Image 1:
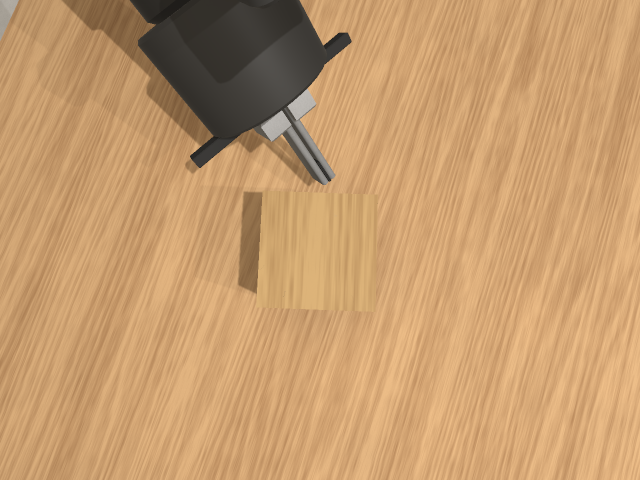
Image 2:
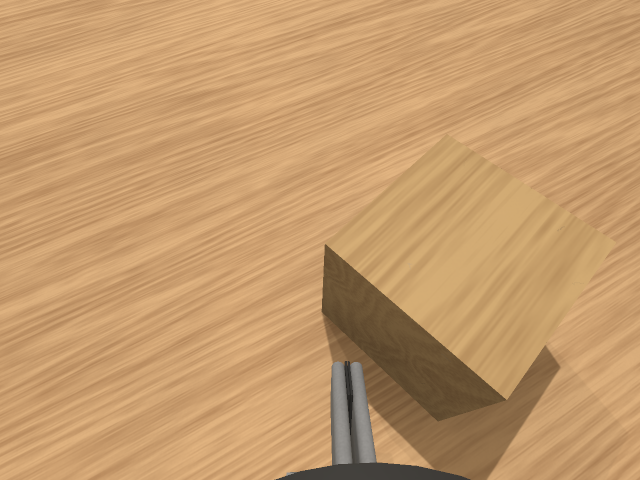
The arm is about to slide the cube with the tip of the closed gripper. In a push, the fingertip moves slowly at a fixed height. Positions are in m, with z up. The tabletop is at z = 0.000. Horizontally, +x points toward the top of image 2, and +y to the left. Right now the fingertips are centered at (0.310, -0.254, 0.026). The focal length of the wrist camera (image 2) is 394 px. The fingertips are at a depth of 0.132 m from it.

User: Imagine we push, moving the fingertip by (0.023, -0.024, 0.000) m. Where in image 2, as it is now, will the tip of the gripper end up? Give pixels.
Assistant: (409, 318)

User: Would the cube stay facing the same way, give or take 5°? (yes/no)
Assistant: yes

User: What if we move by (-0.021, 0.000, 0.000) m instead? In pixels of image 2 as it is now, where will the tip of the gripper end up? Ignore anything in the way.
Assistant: (348, 455)

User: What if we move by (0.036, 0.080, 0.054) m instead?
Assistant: (47, 202)

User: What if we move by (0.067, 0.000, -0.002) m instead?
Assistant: (340, 218)
